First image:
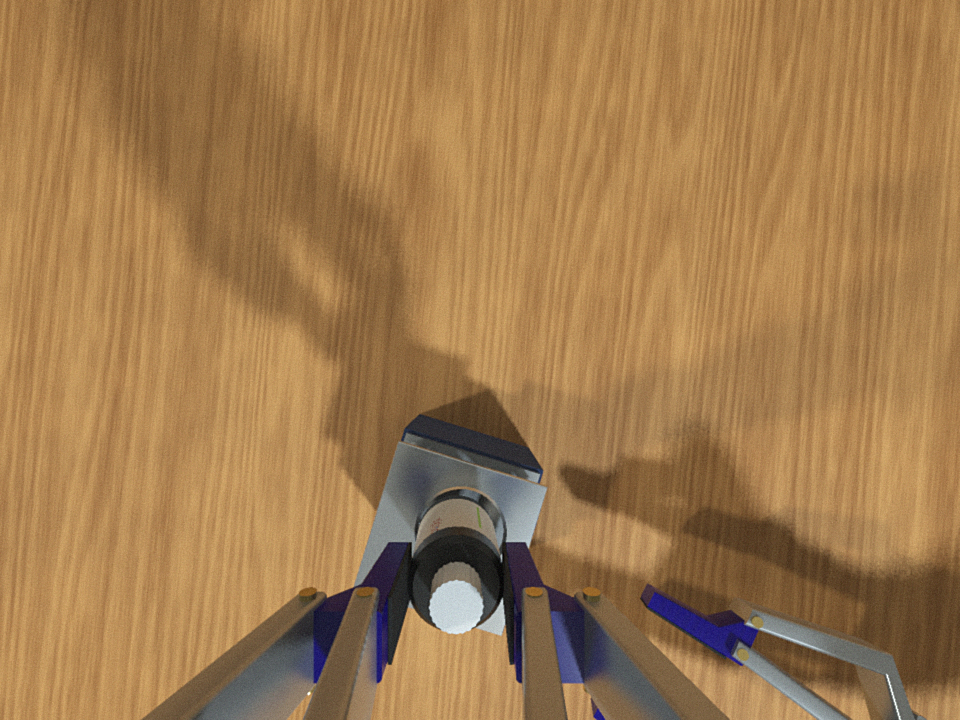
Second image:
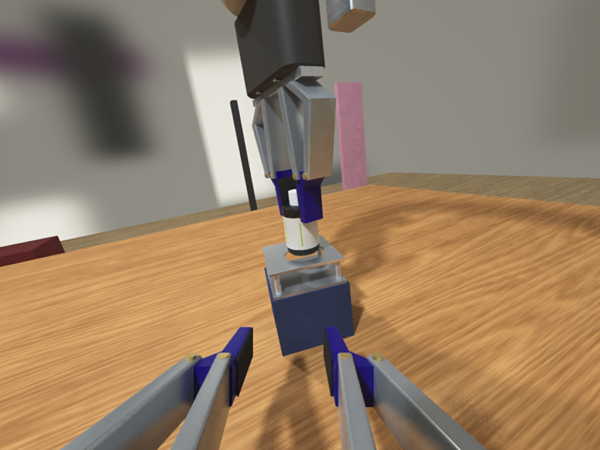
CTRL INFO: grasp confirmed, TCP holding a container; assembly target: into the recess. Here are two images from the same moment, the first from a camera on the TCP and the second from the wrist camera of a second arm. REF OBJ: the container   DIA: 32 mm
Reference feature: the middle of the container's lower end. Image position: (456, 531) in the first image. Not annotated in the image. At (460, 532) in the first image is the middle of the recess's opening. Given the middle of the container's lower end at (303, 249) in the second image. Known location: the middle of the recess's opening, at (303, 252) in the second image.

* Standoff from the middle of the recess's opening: 1.7 mm
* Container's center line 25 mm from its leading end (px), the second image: (301, 225)
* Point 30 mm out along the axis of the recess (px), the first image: (458, 564)
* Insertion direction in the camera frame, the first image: [-0.01, 0.00, 1.00]
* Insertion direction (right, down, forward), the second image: [0.13, 0.95, 0.29]

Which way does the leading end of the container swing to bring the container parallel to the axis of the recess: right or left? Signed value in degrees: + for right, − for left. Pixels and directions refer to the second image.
1.1

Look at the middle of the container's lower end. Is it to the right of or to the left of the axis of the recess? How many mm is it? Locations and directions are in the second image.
Right, 0.3 mm

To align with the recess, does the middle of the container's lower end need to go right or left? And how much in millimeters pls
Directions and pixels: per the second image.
Left, 0.3 mm
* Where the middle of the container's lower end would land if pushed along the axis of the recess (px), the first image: (456, 529)
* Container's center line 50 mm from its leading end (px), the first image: (456, 591)

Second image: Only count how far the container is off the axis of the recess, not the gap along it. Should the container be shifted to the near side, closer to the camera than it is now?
Yes

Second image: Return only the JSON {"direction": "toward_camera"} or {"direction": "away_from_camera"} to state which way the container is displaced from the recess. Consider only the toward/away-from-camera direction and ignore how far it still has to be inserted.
{"direction": "away_from_camera"}
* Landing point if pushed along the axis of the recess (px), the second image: (304, 251)
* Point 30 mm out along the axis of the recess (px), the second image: (299, 222)
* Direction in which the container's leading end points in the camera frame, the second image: [0.11, 0.94, 0.32]

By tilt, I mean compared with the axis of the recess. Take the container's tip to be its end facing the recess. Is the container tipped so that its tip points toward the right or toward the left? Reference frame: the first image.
Its tip points toward the left.

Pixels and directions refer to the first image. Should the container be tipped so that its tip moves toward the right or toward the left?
Its tip should move toward the right.

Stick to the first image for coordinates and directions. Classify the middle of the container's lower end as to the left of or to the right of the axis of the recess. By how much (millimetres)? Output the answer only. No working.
Left, 1.9 mm

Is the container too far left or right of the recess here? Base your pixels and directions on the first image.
left
